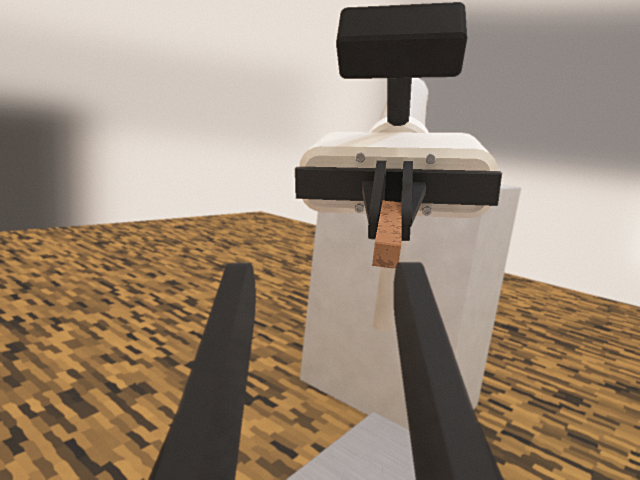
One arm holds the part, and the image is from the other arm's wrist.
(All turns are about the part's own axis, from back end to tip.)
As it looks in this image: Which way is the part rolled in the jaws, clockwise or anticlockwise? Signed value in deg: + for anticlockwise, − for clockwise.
-5
